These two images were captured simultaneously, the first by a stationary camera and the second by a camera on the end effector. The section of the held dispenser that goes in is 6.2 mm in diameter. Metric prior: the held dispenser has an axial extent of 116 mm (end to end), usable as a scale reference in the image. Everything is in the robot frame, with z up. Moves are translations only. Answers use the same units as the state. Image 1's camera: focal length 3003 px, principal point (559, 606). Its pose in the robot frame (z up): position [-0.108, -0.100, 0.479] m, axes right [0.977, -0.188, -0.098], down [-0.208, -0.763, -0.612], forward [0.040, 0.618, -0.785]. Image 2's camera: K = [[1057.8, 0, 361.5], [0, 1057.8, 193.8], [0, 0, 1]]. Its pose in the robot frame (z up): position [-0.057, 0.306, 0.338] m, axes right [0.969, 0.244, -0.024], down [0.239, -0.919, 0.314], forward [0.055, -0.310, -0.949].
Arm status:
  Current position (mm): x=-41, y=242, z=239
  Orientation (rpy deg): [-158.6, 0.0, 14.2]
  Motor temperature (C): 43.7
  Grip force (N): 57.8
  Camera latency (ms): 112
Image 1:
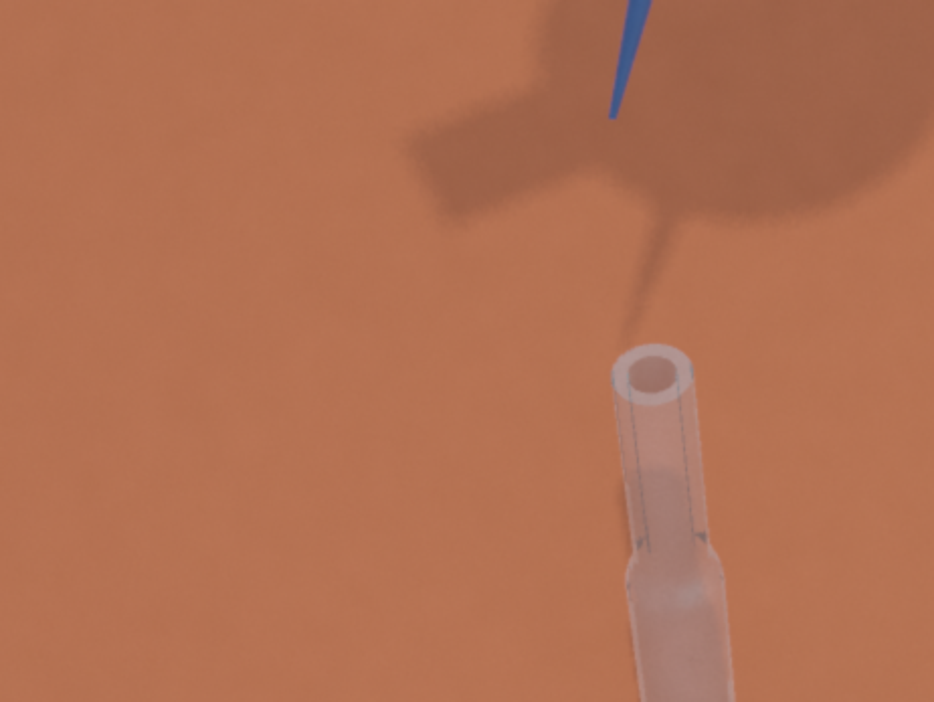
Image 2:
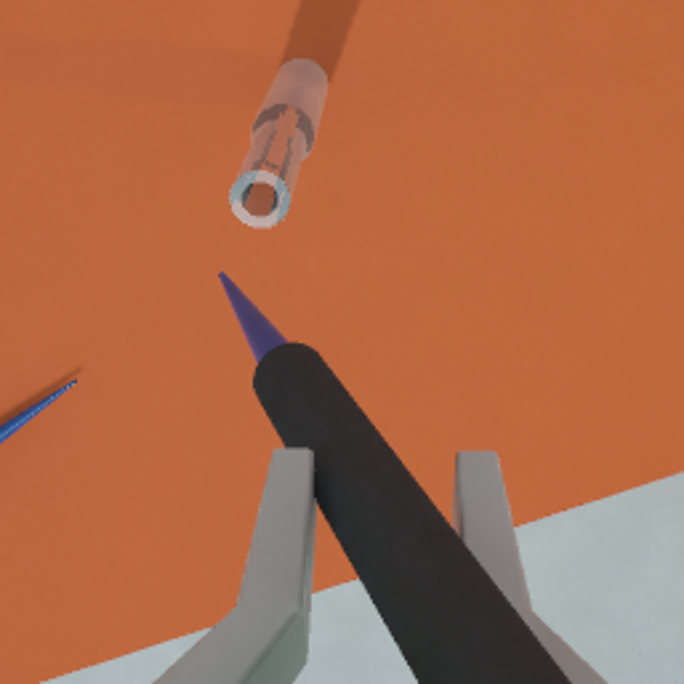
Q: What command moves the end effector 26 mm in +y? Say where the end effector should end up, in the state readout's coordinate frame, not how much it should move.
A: x=-41, y=268, z=239
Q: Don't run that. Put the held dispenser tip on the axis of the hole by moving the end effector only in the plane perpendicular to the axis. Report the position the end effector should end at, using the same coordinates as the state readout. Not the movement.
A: x=-40, y=238, z=239
